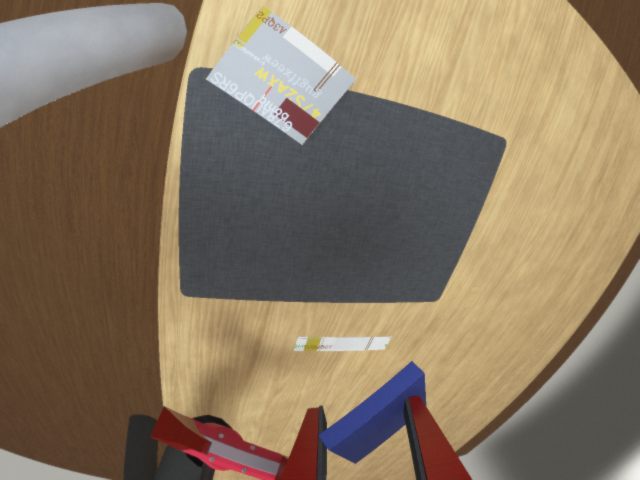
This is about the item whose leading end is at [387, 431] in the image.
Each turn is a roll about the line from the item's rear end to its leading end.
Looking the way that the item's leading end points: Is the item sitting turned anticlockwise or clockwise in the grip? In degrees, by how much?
32° anticlockwise
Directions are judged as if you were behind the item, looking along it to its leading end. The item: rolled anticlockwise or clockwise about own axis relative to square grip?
anticlockwise
